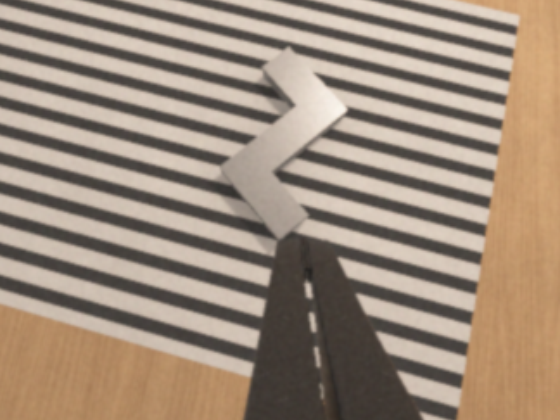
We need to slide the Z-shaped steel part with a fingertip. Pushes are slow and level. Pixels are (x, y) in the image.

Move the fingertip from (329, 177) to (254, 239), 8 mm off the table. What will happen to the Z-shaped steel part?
It slides, and turns clockwise by about 30° (seen from above).
